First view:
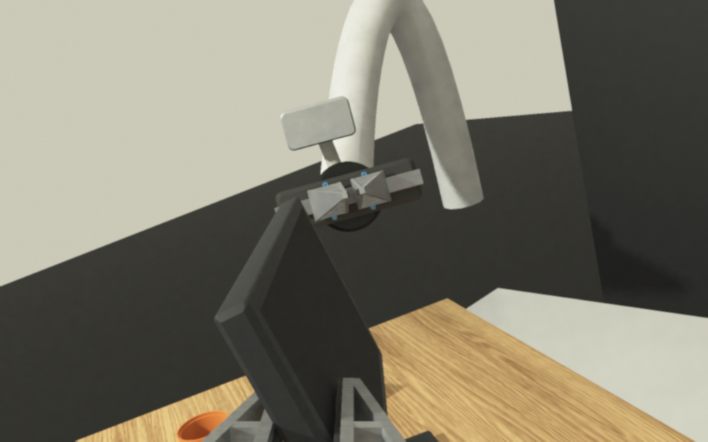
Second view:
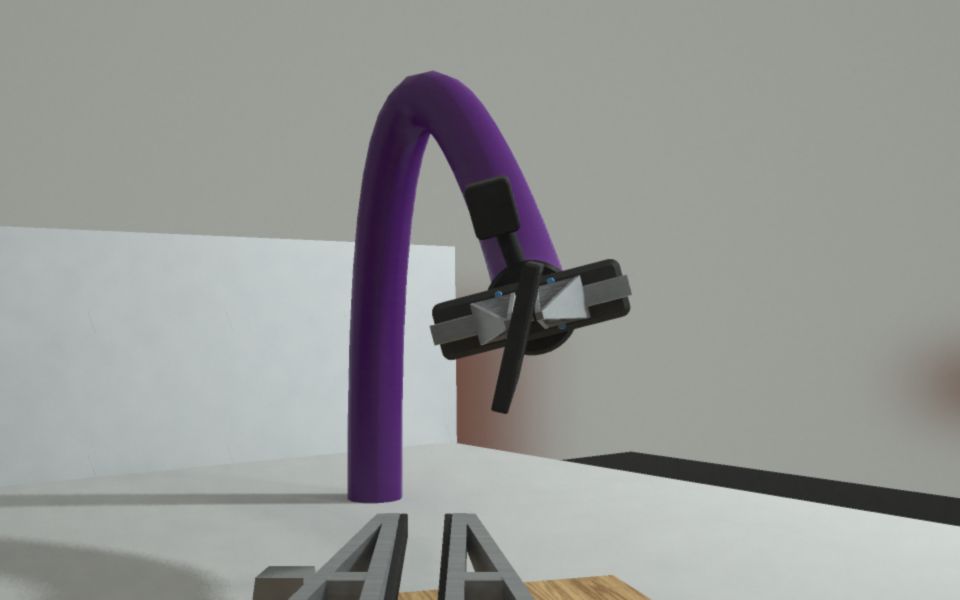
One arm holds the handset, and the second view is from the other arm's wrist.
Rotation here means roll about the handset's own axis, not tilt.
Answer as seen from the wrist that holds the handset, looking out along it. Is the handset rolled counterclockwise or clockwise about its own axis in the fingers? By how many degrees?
counterclockwise, 27 degrees

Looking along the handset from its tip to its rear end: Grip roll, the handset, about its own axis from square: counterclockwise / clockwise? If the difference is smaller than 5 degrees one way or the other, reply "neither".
clockwise
